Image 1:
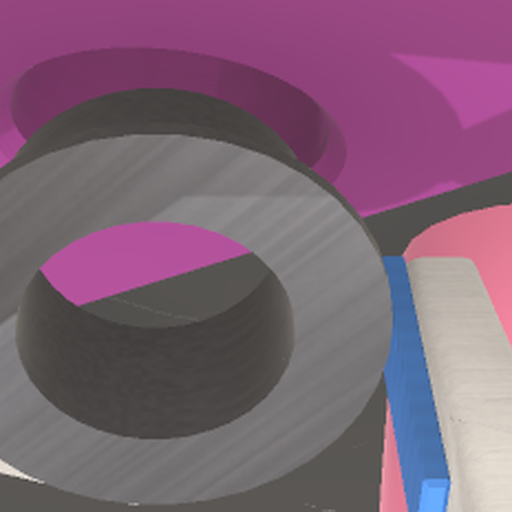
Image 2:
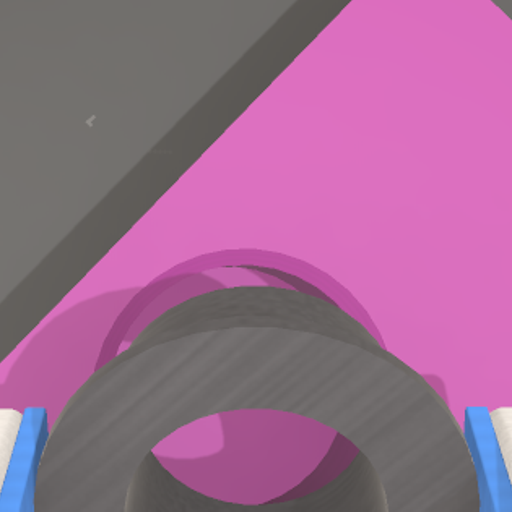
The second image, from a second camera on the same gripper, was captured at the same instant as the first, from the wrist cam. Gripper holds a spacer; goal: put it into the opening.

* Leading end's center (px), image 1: [155, 227]
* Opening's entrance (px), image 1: [166, 143]
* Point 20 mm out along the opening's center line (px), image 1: [145, 318]
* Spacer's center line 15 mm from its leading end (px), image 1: [155, 318]
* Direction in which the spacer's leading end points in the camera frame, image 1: [0.00, -0.62, 0.79]
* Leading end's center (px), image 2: [255, 412]
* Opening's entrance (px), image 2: [245, 403]
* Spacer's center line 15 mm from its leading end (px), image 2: [255, 499]
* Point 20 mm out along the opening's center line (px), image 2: [264, 422]
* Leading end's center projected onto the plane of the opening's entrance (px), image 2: [246, 403]
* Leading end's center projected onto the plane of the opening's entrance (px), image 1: [165, 143]
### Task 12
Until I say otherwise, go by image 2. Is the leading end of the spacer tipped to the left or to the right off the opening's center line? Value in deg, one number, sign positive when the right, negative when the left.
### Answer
5
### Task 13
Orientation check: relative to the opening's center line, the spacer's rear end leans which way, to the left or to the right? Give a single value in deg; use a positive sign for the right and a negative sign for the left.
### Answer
-5
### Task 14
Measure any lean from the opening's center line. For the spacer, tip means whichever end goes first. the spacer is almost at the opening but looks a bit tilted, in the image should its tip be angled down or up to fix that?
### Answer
its tip should be angled down.
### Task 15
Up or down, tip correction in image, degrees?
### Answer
Down 30°
